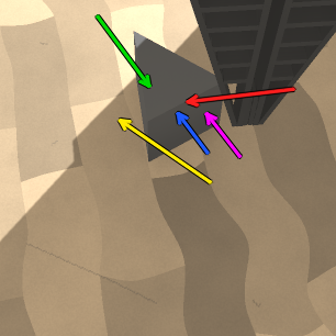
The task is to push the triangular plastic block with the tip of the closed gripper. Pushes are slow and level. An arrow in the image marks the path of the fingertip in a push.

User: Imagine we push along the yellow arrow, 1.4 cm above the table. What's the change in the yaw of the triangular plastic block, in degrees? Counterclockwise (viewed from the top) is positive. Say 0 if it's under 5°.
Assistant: -52
